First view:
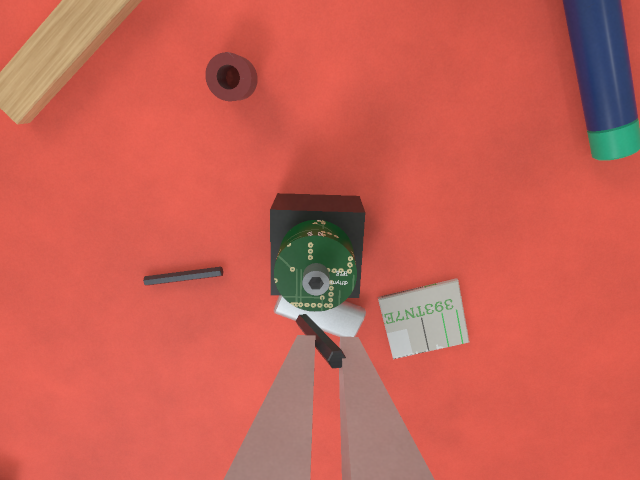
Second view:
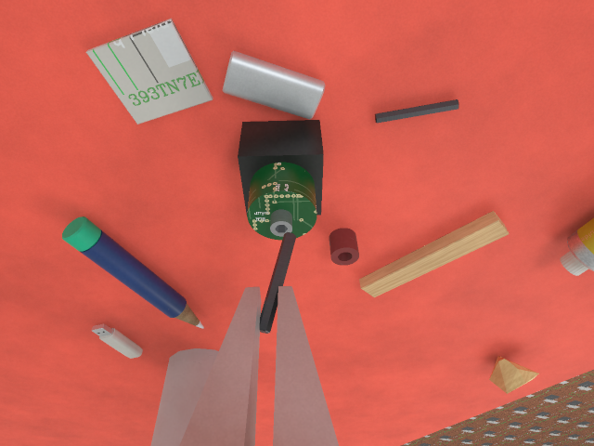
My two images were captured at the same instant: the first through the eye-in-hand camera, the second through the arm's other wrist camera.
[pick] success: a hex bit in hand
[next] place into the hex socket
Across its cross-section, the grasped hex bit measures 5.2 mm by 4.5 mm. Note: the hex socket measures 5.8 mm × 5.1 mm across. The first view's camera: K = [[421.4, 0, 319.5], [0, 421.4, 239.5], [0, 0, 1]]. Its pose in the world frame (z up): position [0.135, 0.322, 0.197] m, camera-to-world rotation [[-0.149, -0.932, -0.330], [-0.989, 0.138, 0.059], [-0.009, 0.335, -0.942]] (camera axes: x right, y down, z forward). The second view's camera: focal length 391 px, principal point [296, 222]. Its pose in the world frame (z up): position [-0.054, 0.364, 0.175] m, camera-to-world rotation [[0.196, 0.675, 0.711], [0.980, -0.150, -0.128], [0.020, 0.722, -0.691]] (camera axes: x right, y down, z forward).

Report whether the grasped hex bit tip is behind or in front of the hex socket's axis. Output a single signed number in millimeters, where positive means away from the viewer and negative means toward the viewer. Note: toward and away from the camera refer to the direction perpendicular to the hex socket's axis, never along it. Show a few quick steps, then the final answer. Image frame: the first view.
The first view: tip at [302, 320], hex socket at [316, 283]
The second view: tip at [290, 234], hex socket at [281, 228]
Let g be the gap along the axis, d the offset away from the first view's camera, and s the offset to the right in the first view
s ≈ -3.8 mm
In the first view it looks 13.0 mm out along the axis: 0.43 g + 0.9 d + 0.03 s = 13.0
In the second view it looks 2.3 mm out along the axis: 0.73 g - 0.68 d + 0.01 s = 2.3
Solving: g = 11.6 mm, d = 9.0 mm
Final answer: +9.0
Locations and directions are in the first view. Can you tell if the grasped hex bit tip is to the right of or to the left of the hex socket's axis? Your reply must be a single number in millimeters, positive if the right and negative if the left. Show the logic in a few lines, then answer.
Tip at [302, 320], hex socket at [316, 283]
Gap along the axis ≈ 11.6 mm
Pushed straight in, it lands at [304, 304]
Its miss has a component of 10.4 px to the left
Scale that way ≈ 2.7 px/mm
Offset = 10.4 / 2.7 = 3.9 mm
Final answer: -3.9
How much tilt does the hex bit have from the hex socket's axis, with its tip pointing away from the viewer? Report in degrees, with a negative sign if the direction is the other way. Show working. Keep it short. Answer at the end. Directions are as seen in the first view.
Tip at [302, 320]
30 mm back along its center line: [326, 347]
If it were straight, that would be at [297, 375]
The difference has a component of 25.1 px toward the viewer
At about 3.02 px/mm, that's 25.1 / 3.02 = 8.3 mm
Its back end leans asin(8.3 / 30) = 16° that way, so its tip points away from the viewer
Final answer: +16
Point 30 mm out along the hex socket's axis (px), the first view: [314, 326]
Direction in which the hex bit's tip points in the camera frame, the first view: [-0.26, -0.07, 0.96]
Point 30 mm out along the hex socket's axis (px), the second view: [280, 285]
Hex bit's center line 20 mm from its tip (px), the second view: [277, 280]
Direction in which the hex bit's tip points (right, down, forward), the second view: [0.24, -0.86, 0.45]
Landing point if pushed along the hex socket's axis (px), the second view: [290, 214]
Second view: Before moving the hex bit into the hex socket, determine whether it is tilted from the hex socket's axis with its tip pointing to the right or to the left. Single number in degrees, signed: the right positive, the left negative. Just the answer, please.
+15
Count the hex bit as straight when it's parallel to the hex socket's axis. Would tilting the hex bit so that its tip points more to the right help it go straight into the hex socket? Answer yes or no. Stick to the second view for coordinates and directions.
no
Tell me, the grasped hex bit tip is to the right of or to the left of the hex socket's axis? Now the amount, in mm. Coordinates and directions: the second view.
Right, 3.9 mm
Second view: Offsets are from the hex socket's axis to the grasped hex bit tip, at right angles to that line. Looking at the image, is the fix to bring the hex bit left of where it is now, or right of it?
The fix is to bring it left.
